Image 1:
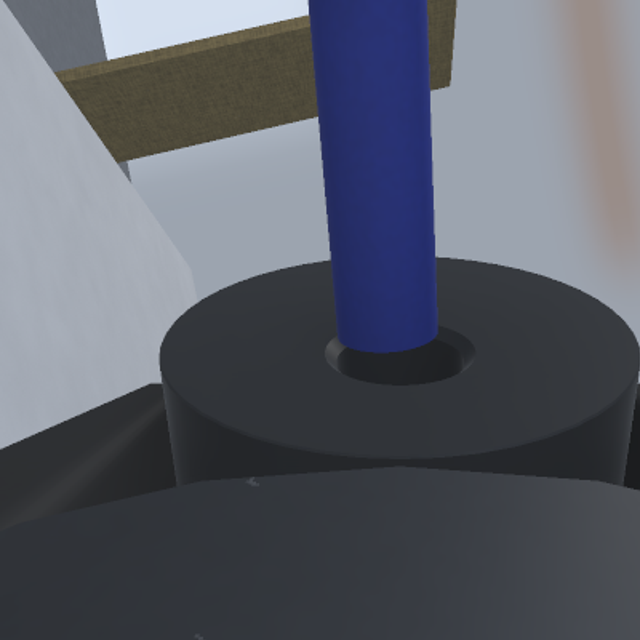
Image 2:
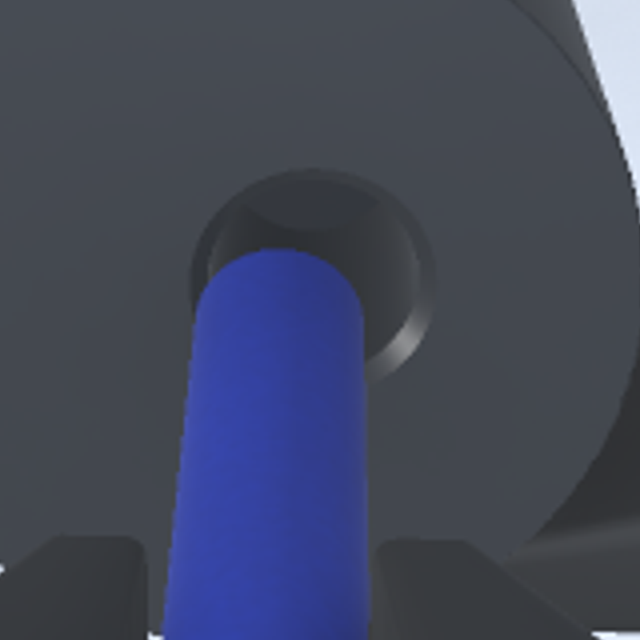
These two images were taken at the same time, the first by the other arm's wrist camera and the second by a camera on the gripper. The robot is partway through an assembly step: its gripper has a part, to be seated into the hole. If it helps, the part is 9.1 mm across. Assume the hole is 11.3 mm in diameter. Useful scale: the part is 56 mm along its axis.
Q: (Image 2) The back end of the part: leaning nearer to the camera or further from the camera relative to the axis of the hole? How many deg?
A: 3° further
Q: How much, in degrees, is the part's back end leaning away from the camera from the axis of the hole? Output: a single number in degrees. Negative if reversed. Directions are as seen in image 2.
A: 3
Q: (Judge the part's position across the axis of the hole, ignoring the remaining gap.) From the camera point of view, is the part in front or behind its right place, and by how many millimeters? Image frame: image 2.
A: Behind, 2 mm
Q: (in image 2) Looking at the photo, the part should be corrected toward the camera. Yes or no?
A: Yes
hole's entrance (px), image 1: (400, 350)
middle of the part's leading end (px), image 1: (387, 332)
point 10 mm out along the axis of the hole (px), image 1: (400, 241)
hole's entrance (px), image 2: (313, 287)
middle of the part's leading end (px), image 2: (279, 326)
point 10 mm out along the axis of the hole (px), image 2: (314, 370)
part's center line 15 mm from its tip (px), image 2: (273, 475)
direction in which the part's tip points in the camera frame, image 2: [0.03, -0.61, 0.79]
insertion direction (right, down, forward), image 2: [0.02, -0.56, 0.83]
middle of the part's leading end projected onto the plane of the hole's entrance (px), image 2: (279, 320)
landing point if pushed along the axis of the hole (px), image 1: (387, 339)
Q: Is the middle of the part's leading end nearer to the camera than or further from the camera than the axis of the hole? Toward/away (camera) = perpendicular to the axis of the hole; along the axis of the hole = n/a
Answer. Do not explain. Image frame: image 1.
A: further
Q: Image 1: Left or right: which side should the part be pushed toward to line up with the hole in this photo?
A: right
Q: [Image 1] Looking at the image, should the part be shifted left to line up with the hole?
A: No
